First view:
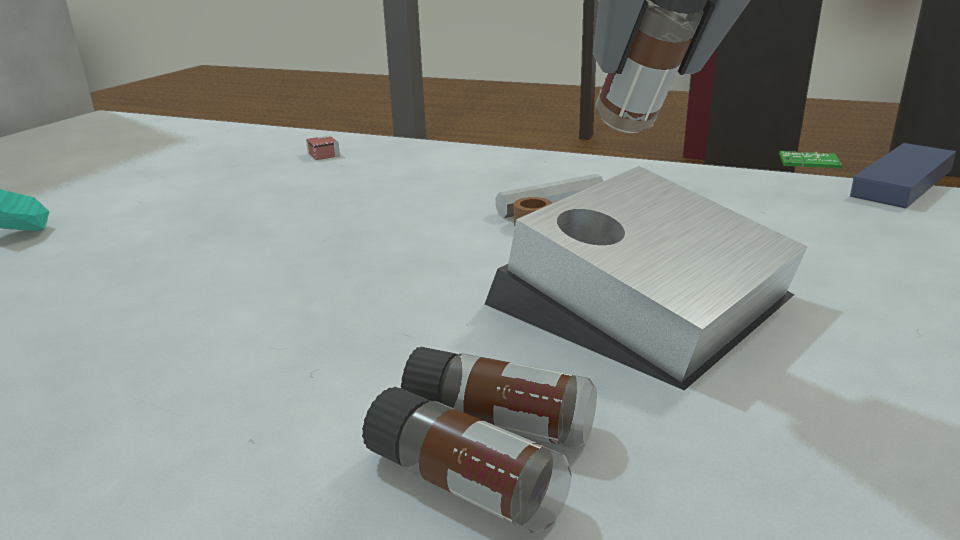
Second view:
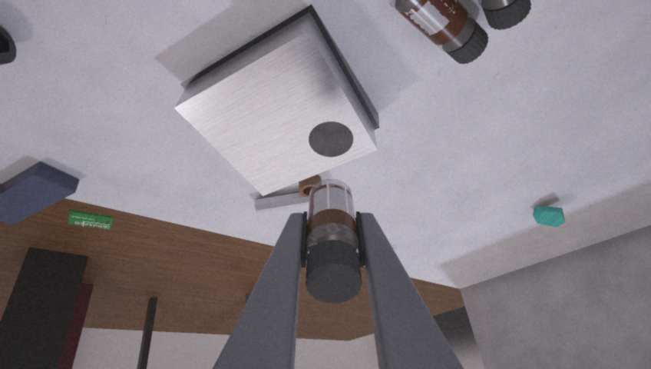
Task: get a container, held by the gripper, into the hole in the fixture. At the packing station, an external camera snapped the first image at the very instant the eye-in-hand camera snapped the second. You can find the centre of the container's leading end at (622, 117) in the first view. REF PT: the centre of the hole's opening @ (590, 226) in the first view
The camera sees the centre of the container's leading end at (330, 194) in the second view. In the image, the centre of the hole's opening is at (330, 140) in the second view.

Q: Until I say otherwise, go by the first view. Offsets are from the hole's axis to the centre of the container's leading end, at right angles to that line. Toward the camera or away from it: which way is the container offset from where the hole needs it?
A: Toward

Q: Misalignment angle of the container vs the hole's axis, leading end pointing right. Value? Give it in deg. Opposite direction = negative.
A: -7
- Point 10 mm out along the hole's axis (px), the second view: (331, 151)
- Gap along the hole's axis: 44 mm

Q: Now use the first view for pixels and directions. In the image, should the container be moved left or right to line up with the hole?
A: Left

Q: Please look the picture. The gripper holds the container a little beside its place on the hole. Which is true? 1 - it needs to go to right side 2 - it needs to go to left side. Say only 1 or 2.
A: 2
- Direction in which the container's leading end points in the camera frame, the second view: [0.00, -0.52, 0.85]
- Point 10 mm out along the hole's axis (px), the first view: (596, 202)
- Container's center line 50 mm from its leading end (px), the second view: (333, 272)
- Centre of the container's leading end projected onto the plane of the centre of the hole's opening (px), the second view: (330, 137)
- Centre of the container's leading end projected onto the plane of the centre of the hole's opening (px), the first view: (593, 229)
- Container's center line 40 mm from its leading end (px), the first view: (668, 7)

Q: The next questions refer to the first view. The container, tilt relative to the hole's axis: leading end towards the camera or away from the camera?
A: Away

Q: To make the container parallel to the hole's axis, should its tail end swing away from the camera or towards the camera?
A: Away
